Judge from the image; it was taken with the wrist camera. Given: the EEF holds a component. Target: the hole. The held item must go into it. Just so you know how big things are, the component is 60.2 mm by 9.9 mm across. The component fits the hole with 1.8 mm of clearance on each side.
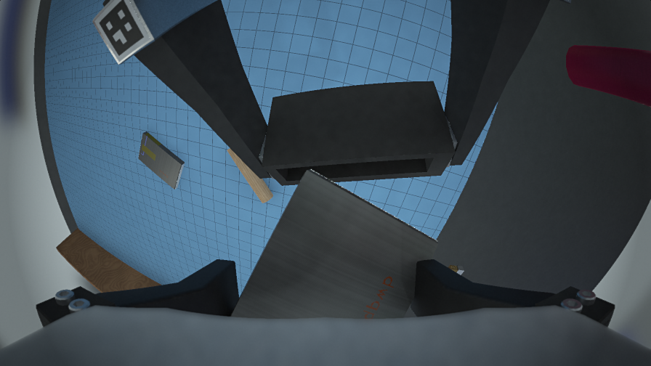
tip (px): (376, 208)
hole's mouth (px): (354, 170)
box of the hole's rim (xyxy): [275, 157, 433, 181]
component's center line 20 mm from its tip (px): (353, 256)
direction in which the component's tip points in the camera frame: [0.45, -0.87, 0.21]
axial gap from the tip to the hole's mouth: 17.3 mm
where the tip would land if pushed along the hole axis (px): (373, 167)
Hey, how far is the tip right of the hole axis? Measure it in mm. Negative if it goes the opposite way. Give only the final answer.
8.0
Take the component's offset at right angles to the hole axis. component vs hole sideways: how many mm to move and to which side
8.0 mm, left
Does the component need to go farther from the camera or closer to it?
Farther from the camera, by 1.6 mm.
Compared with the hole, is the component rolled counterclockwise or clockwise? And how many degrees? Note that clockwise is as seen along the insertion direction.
27 degrees clockwise
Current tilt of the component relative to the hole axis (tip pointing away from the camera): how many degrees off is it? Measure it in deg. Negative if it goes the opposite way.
-3
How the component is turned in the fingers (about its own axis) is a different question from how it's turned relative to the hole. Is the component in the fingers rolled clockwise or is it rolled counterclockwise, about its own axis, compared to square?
clockwise
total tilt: 27 degrees
